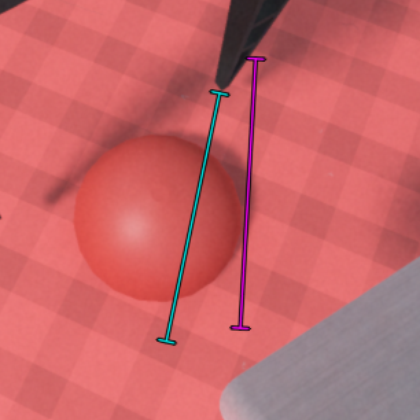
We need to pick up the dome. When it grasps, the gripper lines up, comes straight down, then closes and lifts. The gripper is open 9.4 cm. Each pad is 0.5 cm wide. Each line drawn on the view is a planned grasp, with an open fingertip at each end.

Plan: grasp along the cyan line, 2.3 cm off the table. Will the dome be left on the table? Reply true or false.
true
